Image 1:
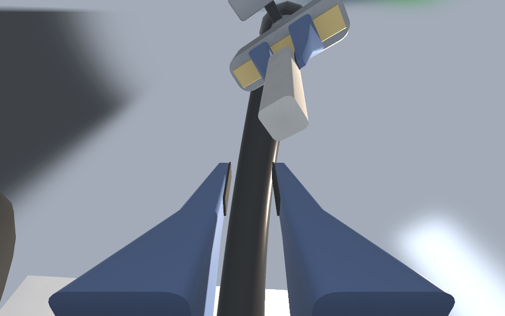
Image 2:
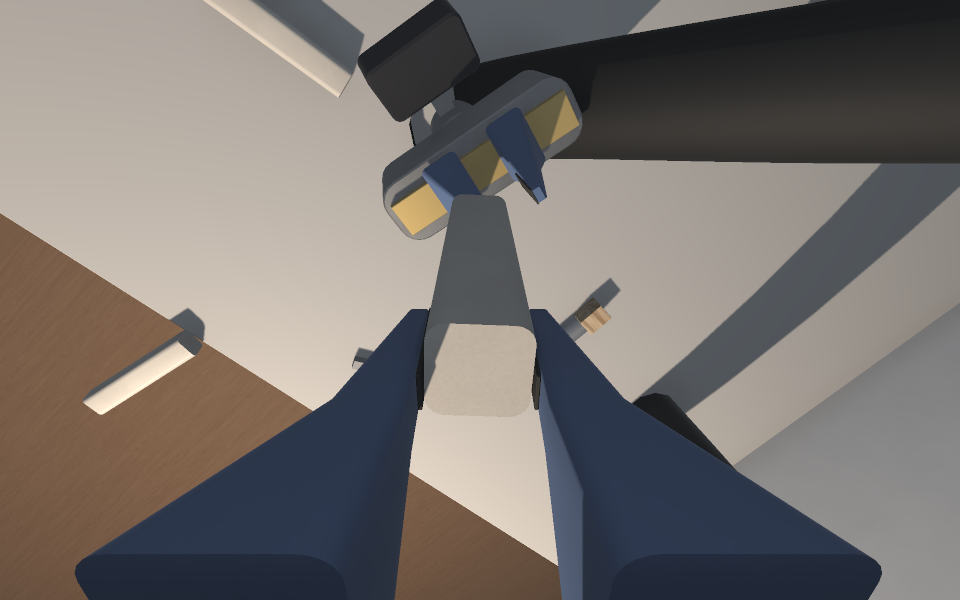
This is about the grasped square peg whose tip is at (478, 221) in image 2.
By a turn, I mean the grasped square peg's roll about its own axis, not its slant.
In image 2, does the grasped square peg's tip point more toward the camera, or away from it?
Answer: Away
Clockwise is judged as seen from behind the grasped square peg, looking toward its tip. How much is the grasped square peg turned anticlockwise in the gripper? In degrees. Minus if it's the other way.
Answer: -2
